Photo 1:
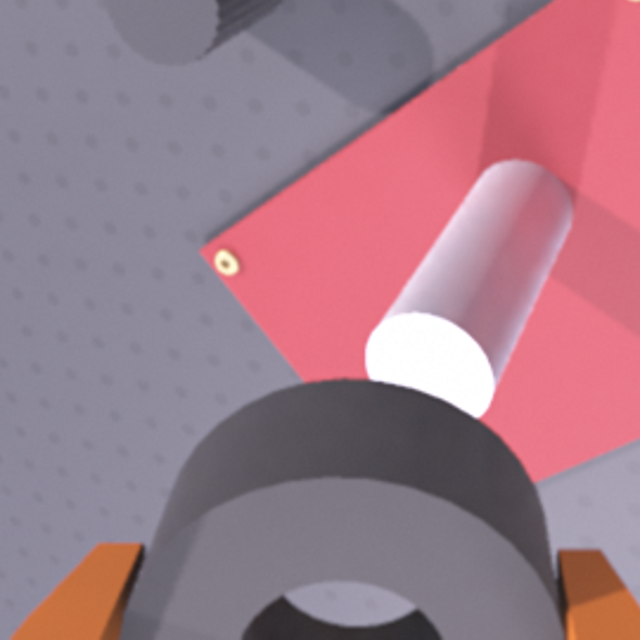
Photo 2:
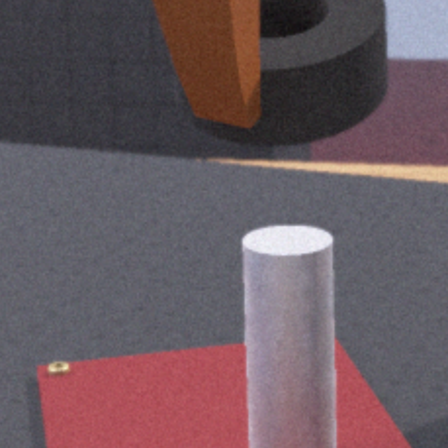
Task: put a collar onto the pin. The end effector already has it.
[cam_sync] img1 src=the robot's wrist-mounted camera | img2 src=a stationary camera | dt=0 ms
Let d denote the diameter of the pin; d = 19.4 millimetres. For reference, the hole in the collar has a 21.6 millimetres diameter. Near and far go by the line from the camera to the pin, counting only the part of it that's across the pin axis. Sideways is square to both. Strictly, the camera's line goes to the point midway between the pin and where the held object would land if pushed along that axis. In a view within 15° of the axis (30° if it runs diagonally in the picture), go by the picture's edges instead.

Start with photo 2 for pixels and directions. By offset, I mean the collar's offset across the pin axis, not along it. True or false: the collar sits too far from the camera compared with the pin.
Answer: False
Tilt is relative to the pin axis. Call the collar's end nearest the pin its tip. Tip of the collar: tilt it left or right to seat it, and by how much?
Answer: Left by 2.8°
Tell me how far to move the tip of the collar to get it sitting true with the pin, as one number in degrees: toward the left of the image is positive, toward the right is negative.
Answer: 2.8°
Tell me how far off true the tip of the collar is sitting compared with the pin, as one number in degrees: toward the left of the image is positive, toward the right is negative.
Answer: -2.8°
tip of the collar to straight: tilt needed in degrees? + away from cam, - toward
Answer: -20.4°
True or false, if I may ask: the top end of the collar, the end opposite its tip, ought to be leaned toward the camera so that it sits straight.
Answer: False
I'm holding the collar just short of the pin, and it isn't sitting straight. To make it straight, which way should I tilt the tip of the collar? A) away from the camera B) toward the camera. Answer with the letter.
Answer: B
